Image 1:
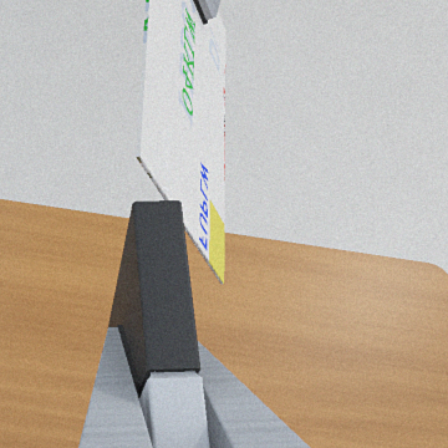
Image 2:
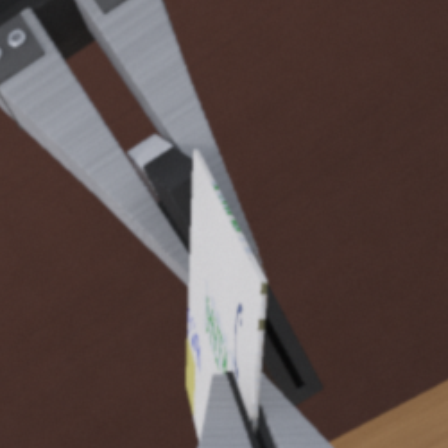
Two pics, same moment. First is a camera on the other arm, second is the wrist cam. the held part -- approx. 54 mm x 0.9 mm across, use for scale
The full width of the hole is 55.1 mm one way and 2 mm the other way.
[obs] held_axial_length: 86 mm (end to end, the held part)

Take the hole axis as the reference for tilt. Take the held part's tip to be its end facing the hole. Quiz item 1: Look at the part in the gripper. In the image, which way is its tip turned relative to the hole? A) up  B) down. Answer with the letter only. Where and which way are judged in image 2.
A
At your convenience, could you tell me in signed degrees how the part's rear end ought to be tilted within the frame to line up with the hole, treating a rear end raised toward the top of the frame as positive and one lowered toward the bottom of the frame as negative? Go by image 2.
+4°
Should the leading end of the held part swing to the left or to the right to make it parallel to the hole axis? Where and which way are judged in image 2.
Left
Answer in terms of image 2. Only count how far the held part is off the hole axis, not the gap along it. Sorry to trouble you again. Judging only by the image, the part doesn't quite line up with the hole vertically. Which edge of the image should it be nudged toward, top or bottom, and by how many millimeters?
Bottom, 6.8 mm
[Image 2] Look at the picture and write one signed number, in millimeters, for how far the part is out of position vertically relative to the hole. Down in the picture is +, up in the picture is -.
-6.8 mm
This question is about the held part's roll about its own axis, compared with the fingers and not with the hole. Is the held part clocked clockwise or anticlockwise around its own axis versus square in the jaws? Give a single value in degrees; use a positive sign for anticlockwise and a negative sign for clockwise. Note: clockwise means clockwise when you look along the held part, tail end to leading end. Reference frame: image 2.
0
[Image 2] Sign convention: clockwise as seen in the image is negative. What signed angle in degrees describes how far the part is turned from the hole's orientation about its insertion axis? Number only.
-31
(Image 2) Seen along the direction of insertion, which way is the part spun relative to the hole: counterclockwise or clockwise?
It's spun clockwise.
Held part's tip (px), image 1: (186, 230)
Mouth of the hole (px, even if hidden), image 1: (137, 276)
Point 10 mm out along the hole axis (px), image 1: (134, 240)
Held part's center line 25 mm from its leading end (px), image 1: (189, 139)
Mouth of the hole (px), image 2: (251, 295)
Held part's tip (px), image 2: (191, 273)
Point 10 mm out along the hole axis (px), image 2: (262, 307)
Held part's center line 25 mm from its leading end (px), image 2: (204, 313)
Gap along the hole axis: 4.0 mm
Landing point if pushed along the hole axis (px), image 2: (188, 269)
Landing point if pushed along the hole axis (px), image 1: (188, 245)
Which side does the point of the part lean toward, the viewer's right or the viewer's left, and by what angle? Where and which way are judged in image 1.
The viewer's left, 7°
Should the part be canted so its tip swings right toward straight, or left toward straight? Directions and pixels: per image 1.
Right
